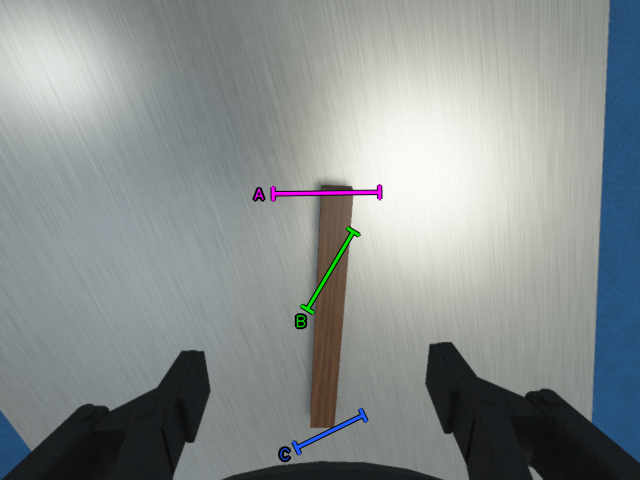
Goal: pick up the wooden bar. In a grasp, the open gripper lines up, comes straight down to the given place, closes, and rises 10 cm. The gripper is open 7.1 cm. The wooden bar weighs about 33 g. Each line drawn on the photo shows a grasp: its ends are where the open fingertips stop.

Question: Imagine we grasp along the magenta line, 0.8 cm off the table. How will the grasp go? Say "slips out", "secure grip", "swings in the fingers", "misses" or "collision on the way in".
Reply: secure grip
